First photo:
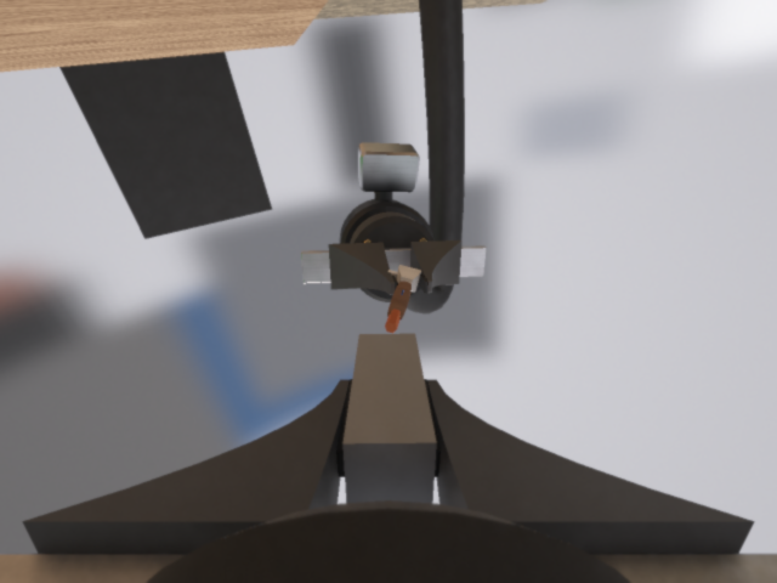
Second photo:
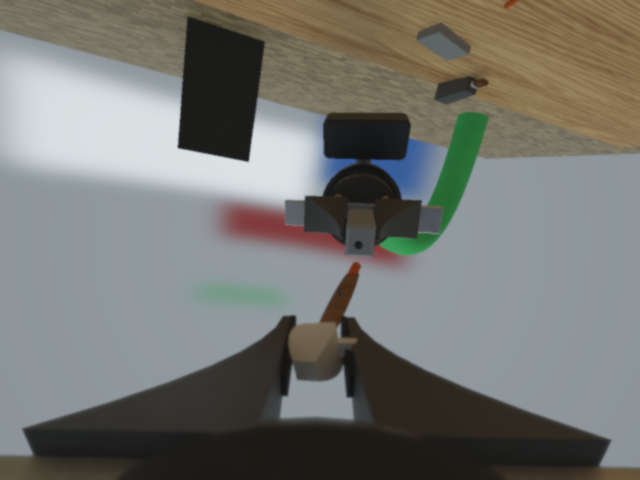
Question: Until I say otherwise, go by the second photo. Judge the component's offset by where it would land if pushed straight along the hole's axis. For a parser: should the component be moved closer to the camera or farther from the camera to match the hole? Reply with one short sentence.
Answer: It should be moved closer to the camera.
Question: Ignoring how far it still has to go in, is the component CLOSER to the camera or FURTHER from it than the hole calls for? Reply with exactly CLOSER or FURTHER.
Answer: FURTHER
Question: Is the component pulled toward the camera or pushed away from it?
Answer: pushed
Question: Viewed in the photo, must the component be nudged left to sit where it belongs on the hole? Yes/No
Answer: No
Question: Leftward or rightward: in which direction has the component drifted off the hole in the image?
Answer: Leftward
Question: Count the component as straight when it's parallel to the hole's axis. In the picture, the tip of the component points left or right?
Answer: right
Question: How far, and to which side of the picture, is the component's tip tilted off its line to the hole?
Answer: 10° to the right
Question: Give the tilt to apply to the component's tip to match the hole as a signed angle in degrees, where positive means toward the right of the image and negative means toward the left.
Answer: -10°
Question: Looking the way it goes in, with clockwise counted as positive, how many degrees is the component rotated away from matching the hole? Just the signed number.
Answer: -13
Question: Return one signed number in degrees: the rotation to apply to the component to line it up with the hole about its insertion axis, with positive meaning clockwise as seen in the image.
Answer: 13
